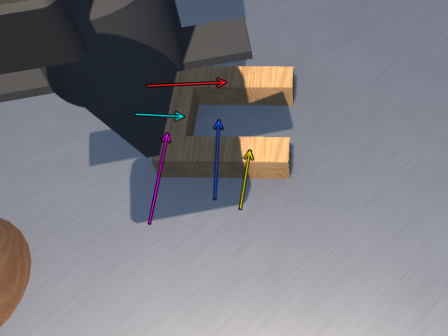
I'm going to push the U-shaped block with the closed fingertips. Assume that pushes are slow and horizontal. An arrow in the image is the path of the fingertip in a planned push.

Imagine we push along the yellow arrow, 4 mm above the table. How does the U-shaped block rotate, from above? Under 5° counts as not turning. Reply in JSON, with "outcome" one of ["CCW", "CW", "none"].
{"outcome": "CCW"}
